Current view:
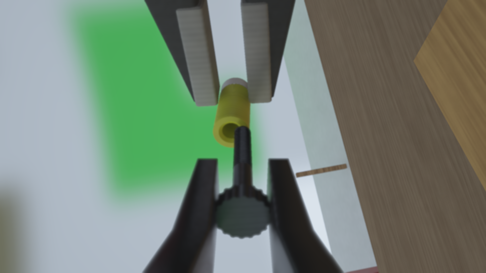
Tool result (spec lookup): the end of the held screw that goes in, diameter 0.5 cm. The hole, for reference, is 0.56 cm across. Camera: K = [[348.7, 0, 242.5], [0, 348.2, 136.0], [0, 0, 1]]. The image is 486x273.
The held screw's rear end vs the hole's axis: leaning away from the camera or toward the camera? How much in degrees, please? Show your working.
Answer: Tip at [242, 132]
30 mm back along its center line: [242, 202]
If it were straight, that would be at [238, 206]
The difference has a component of 3.5 px toward the camera
At about 3.33 px/mm, that's 3.5 / 3.33 = 1.1 mm
Its rear end leans asin(1.1 / 30) = 2° that way, so its tip points away from the camera
Answer: 2° toward
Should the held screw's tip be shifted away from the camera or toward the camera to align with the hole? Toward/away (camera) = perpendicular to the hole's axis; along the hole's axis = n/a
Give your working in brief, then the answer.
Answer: Tip at [242, 132], hole at [231, 132]
Gap along the axis ≈ 1.4 mm
Pushed straight in, it lands at [242, 130]
Its miss has a component of 3.4 px toward the camera
Scale that way ≈ 2.85 px/mm
Offset = 3.4 / 2.85 = 1.2 mm
Answer: away
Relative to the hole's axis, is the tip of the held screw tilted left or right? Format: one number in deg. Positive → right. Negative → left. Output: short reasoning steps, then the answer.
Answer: Tip at [242, 132]
30 mm back along its center line: [242, 202]
If it were straight, that would be at [238, 206]
The difference has a component of 4.1 px right
At about 4.57 px/mm, that's 4.1 / 4.57 = 0.9 mm
Its rear end leans asin(0.9 / 30) = 2° that way, so its tip points left
Answer: -2
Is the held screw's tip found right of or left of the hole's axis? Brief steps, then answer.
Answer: Tip at [242, 132], hole at [231, 132]
Gap along the axis ≈ 1.4 mm
Pushed straight in, it lands at [242, 130]
Its miss has a component of 11.4 px right
Scale that way ≈ 3.38 px/mm
Offset = 11.4 / 3.38 = 3.4 mm
Answer: right
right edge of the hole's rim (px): [240, 133]
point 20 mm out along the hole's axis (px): [226, 175]
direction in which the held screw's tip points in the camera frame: [0.00, -0.52, 0.85]
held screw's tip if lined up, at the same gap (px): [230, 135]
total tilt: 3°
